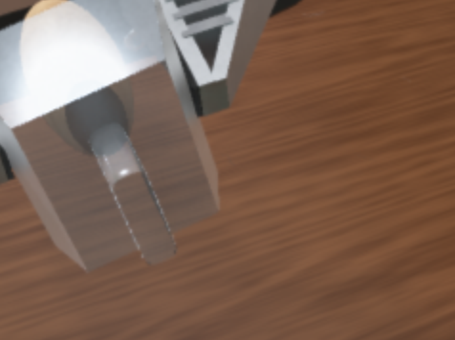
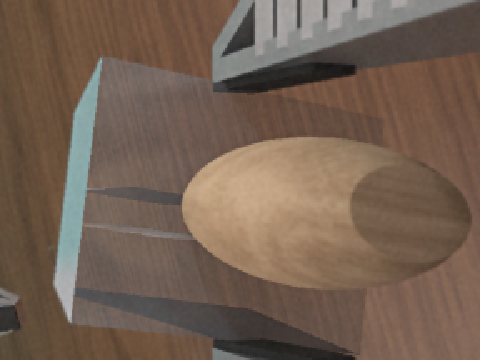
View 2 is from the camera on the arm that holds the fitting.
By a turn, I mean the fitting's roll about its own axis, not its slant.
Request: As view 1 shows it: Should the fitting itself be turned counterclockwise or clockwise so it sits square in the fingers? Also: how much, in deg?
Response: 8° clockwise
